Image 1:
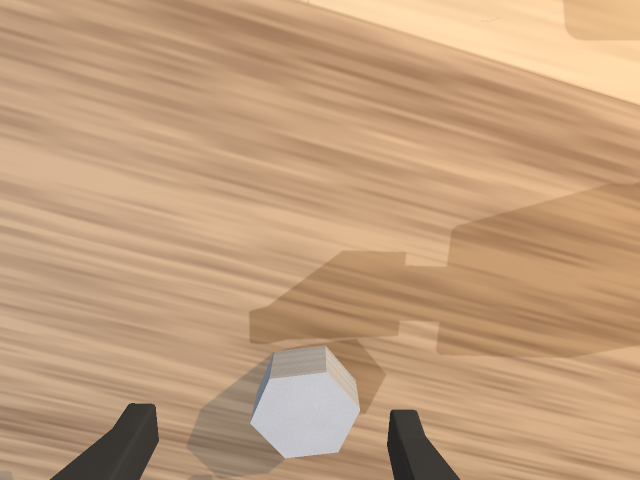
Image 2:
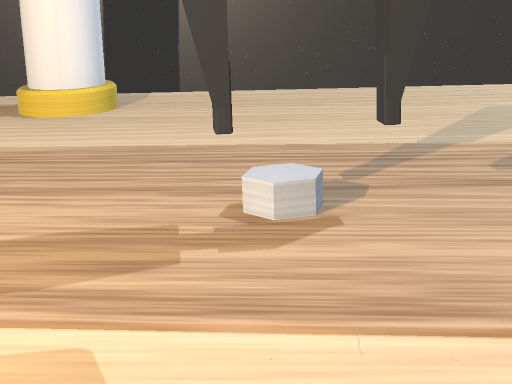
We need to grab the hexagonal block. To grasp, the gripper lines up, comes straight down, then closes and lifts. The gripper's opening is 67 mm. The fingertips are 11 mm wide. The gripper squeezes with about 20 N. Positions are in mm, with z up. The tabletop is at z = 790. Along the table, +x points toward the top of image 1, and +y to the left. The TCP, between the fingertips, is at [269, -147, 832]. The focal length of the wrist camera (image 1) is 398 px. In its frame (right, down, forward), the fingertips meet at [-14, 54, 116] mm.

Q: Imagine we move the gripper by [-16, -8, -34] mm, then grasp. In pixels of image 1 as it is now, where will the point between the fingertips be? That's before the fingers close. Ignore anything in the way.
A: [304, 393]

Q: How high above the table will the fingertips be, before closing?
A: 8 mm

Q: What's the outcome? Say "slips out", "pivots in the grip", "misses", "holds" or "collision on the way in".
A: holds
